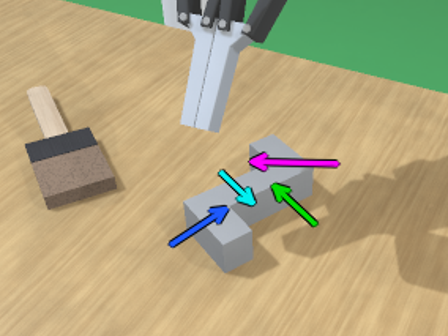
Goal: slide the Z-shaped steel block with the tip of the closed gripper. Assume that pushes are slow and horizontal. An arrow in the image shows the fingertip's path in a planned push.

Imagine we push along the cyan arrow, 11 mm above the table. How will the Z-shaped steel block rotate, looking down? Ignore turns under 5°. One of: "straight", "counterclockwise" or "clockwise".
straight
